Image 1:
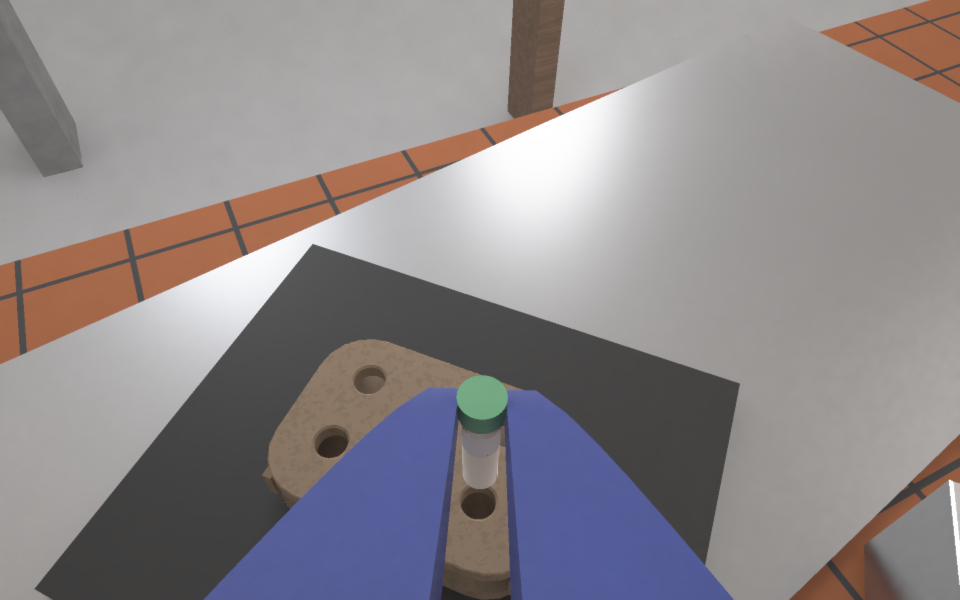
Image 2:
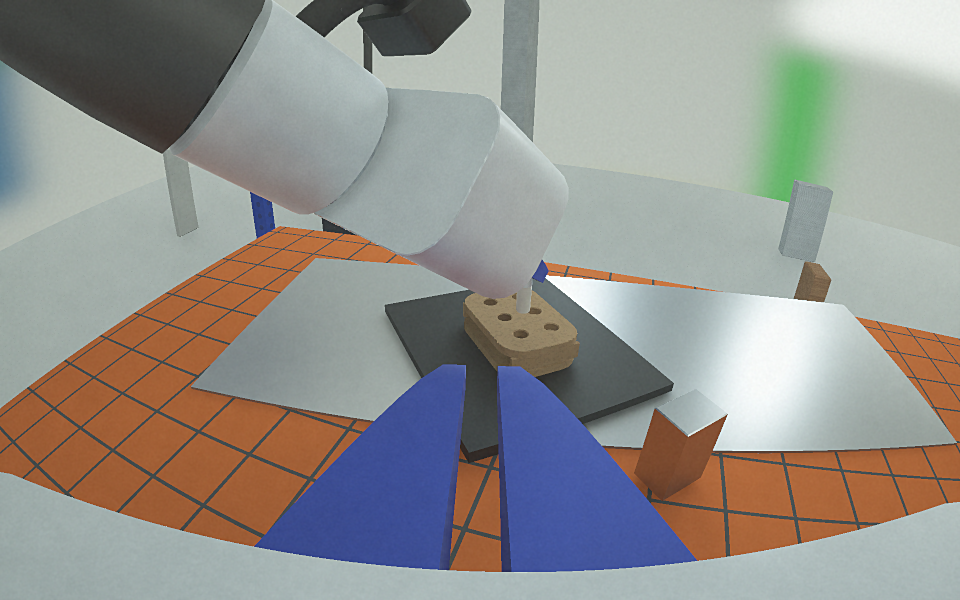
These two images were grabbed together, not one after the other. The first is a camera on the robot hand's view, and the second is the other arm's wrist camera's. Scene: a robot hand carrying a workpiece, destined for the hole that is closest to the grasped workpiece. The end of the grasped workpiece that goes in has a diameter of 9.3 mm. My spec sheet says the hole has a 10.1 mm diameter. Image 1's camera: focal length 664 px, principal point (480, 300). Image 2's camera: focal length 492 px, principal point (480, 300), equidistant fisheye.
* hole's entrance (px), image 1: (478, 501)
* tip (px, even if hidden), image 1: (480, 473)
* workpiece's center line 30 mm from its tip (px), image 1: (481, 416)
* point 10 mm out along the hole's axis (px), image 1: (478, 486)
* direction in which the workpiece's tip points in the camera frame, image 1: [-0.01, 0.64, 0.77]
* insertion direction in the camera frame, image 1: [-0.01, 0.64, 0.77]
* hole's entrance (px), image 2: (520, 333)
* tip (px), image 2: (522, 310)
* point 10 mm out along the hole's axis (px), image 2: (521, 320)
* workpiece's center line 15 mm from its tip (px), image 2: (524, 289)
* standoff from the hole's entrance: 18.0 mm
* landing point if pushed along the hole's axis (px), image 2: (520, 333)
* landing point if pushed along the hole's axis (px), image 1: (479, 501)

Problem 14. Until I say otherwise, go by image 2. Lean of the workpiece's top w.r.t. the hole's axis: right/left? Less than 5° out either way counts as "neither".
neither

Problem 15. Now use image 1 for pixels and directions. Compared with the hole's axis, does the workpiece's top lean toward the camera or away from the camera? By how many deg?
0°
